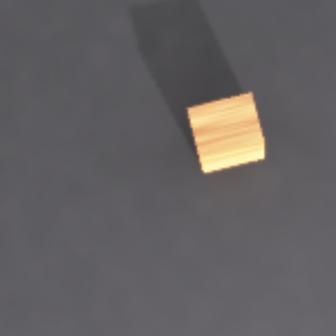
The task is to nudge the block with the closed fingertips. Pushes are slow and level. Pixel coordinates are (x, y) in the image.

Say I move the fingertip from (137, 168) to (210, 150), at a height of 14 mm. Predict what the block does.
It slides, and turns counterclockwise by about 25° (seen from above).
